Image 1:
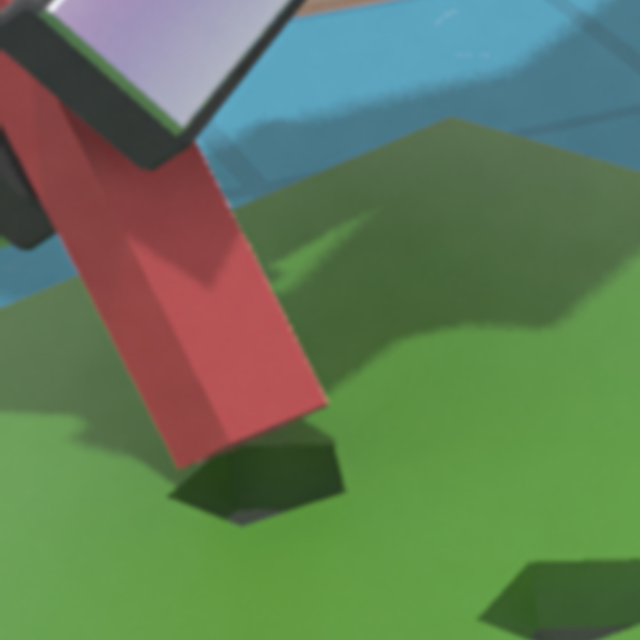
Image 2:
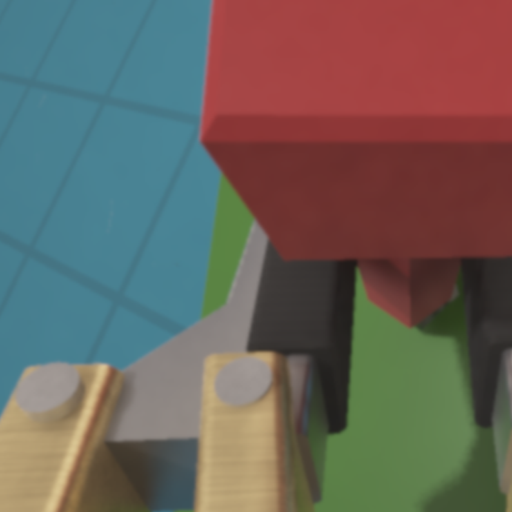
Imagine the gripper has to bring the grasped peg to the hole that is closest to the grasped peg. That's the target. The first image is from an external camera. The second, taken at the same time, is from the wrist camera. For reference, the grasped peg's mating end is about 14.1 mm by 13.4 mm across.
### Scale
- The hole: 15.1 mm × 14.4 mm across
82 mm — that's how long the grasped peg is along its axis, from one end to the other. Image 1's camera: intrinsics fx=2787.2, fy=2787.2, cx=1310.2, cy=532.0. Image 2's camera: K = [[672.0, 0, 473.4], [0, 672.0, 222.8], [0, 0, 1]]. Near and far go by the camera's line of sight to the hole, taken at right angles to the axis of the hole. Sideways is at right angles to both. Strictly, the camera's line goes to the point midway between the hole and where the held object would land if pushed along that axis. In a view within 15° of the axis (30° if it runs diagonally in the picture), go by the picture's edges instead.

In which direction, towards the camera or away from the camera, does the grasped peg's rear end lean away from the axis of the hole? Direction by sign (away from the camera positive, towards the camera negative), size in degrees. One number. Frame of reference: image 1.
29.7
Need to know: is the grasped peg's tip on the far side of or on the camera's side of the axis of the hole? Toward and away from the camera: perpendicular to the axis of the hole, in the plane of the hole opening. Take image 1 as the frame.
far side
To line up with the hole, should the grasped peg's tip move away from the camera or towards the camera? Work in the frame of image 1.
towards
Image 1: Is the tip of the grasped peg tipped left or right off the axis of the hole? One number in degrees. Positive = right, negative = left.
15.4
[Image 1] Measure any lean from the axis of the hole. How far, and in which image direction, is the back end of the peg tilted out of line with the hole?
15.4° to the left
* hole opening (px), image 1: (263, 480)
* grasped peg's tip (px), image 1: (261, 433)
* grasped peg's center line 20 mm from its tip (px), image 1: (154, 220)
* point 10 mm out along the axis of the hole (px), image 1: (243, 378)
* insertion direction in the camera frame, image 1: [-0.03, 0.86, 0.51]
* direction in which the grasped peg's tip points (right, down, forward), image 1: [0.41, 0.90, 0.14]
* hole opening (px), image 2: (421, 286)
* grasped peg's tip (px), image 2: (409, 286)
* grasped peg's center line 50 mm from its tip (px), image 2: (408, 178)
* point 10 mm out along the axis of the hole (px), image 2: (388, 271)
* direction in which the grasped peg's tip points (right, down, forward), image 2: [-0.09, 0.30, 0.95]
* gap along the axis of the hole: 4.1 mm
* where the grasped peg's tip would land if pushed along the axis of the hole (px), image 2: (422, 291)
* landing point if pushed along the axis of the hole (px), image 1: (269, 475)
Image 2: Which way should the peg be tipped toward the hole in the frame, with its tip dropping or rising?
rising
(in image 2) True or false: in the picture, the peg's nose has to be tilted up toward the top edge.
True
